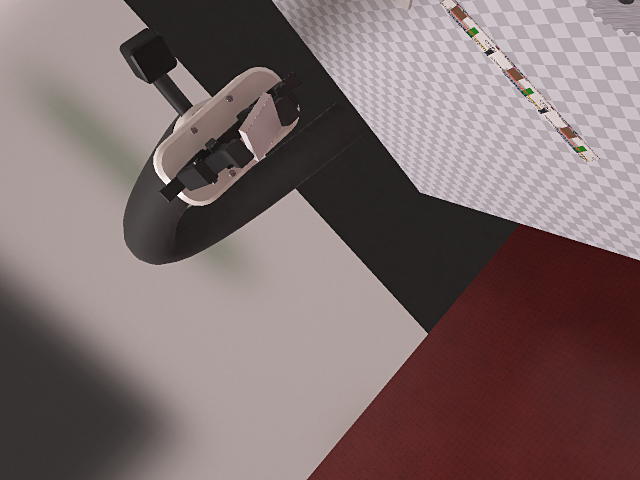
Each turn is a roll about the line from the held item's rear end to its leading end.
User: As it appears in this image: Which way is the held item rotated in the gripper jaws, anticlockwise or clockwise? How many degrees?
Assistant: 15° anticlockwise
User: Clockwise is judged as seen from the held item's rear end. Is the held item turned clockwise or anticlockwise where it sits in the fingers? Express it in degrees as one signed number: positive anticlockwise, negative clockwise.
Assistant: -15
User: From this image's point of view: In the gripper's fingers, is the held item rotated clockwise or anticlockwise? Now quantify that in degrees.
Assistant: 15° anticlockwise
